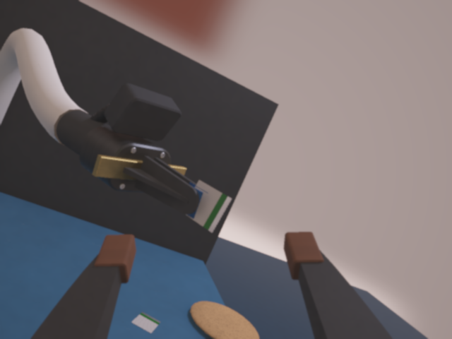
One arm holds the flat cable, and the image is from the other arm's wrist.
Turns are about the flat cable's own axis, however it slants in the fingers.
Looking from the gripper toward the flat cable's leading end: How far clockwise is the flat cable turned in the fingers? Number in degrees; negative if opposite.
-16
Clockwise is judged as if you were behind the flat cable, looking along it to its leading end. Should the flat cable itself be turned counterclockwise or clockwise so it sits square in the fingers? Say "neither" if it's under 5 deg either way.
Clockwise
